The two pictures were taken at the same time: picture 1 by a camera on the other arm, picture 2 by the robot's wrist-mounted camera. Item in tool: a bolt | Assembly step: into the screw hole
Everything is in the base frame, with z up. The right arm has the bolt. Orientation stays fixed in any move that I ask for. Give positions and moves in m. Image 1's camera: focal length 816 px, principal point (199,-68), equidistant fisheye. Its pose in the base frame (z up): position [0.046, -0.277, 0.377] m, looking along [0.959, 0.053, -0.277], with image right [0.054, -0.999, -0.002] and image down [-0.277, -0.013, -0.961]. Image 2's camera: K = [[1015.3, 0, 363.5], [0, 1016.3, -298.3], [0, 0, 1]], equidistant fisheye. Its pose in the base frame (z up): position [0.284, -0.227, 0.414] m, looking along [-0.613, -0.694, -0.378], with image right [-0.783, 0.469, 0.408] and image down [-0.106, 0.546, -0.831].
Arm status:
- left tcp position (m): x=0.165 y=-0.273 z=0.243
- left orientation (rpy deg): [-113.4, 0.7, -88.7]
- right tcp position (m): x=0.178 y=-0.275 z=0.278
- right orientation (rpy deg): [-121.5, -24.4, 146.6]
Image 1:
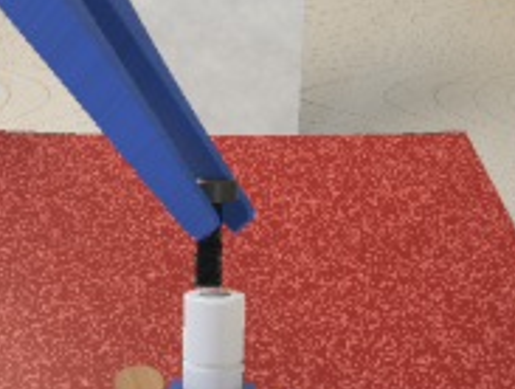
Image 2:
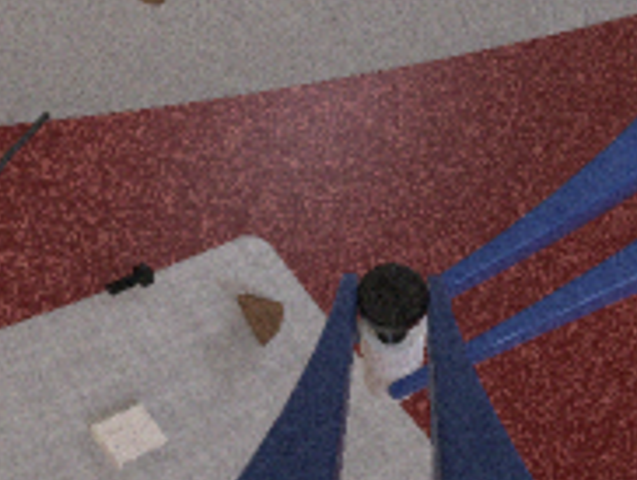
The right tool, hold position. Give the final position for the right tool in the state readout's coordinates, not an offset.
x=0.178 y=-0.275 z=0.278
